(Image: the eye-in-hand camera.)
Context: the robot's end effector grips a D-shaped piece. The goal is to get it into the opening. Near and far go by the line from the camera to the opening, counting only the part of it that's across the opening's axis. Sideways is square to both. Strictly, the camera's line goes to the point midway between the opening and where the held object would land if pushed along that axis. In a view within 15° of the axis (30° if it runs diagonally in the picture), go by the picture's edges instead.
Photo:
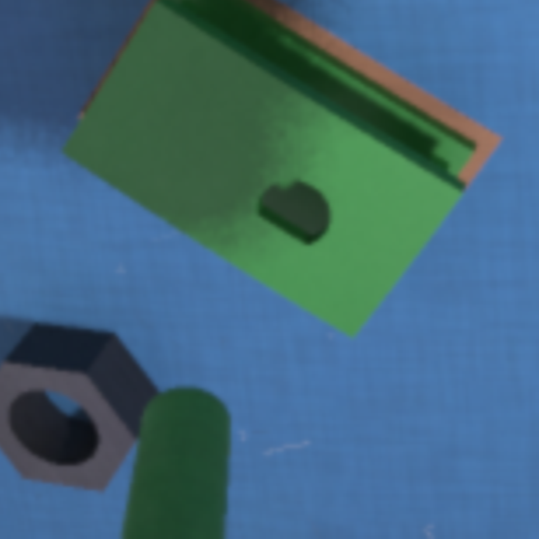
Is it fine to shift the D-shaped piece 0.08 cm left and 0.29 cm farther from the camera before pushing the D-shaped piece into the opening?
Not yet. Swing the D-shaped piece's back end 9.7 degrees left and 10.1 degrees farther from the camera, pivoting on its tip. Roll it 28.8 degrees clockwise, as seen from its back end. Then make that move, and push it straight in.
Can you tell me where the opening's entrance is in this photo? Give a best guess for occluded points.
(293, 213)
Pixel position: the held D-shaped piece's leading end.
(187, 422)
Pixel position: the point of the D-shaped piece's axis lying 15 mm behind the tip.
(178, 491)
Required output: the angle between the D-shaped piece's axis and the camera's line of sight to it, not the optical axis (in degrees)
27.7
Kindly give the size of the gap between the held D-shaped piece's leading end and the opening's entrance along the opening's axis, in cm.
6.08
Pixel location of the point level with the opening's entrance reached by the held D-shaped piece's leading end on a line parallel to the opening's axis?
(307, 200)
